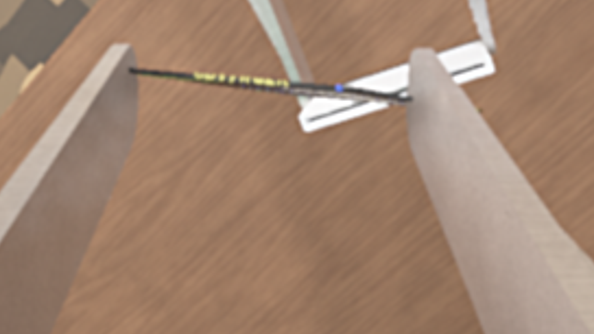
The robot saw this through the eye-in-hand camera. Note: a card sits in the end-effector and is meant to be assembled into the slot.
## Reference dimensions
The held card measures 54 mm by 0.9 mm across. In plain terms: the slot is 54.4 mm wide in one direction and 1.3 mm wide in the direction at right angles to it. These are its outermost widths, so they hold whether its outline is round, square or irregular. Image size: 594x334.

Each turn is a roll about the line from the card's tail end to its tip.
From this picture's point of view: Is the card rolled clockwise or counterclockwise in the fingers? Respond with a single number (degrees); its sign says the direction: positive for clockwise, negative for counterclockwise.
5.7
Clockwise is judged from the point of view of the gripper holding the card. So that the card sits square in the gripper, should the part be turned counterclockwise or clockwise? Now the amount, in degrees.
5.7 degrees counterclockwise
